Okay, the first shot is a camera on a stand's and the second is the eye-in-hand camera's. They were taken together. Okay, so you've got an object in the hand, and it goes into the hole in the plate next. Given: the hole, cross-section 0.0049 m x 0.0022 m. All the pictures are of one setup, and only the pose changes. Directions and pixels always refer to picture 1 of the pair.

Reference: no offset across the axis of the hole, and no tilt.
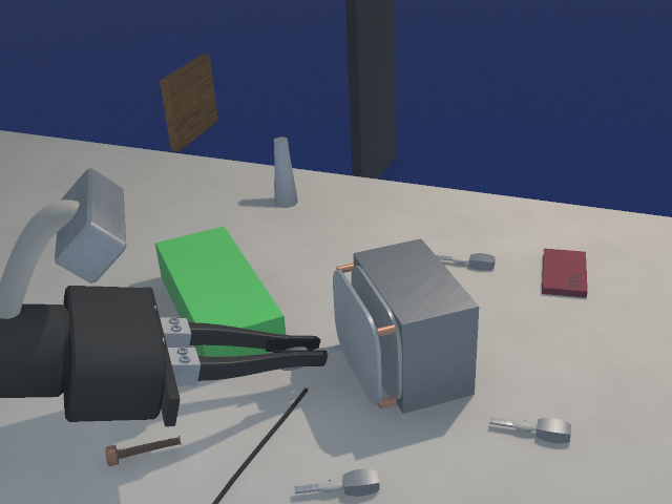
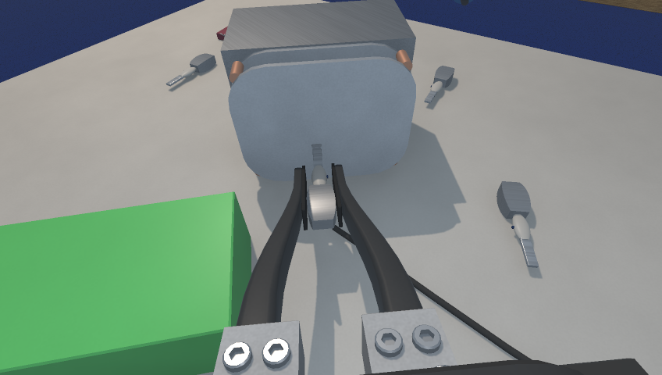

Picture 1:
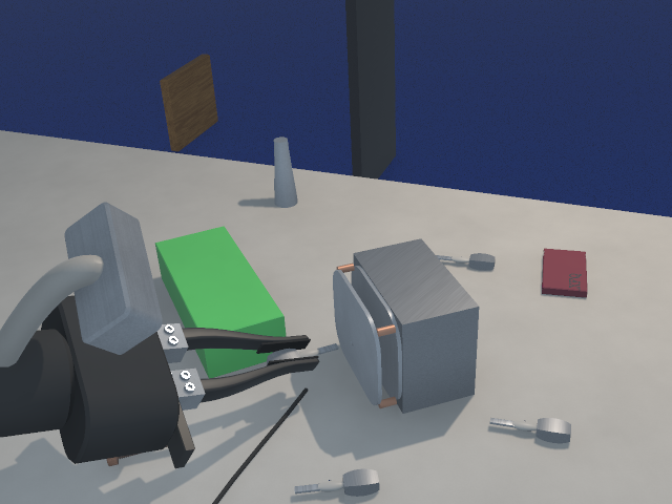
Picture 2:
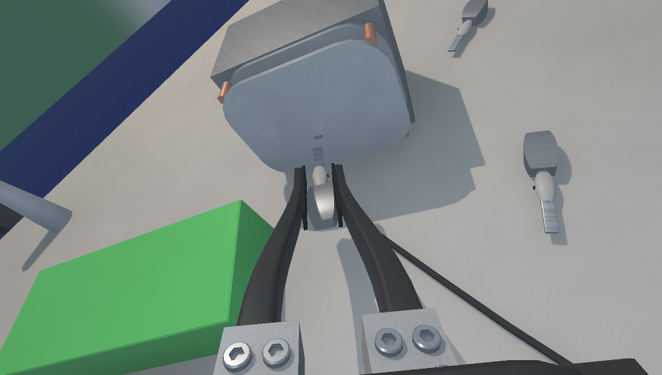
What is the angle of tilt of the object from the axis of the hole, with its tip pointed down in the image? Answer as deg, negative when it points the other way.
-2

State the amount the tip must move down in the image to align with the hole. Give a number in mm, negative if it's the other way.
1.1

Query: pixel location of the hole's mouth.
[352, 344]

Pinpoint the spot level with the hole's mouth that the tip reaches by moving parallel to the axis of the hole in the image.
[352, 342]

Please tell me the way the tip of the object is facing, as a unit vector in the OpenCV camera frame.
[0.90, -0.20, 0.37]

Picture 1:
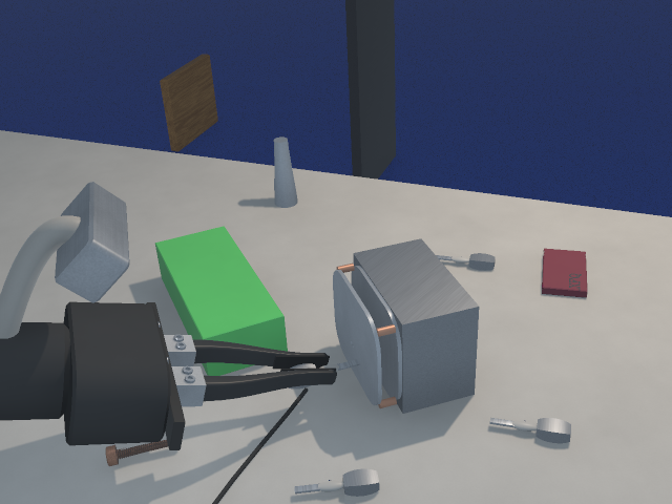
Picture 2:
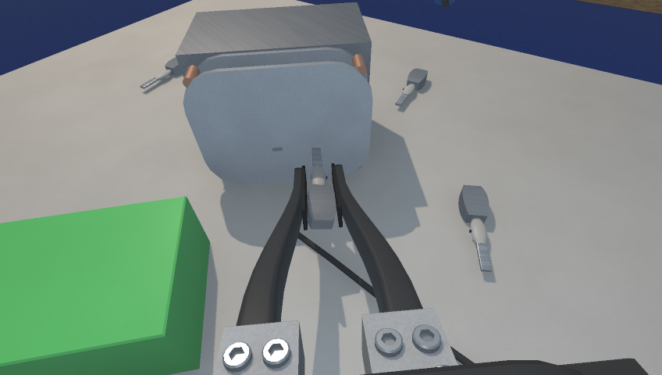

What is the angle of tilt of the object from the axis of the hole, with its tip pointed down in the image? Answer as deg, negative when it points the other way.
0

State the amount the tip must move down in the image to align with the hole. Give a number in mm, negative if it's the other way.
-11.6

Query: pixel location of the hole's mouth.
[352, 344]

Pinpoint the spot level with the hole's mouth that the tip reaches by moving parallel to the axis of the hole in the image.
[362, 361]

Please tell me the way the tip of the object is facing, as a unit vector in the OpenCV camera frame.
[0.95, -0.20, 0.24]
